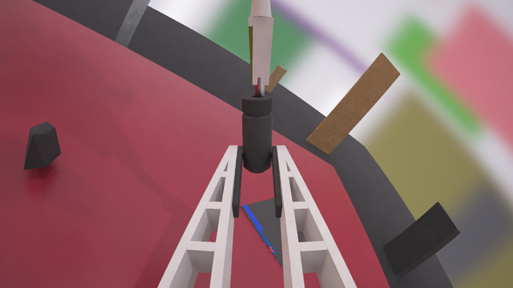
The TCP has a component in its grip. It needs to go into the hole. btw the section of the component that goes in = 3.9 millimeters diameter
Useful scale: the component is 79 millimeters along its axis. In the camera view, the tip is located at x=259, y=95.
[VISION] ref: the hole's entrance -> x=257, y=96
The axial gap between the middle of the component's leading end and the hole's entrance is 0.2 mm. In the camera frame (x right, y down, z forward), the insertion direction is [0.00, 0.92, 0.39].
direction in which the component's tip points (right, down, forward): [-0.01, 0.93, 0.38]
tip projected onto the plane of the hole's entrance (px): x=259, y=96
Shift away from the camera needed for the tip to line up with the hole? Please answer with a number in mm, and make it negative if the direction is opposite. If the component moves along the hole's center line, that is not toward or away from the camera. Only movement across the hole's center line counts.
-0.5
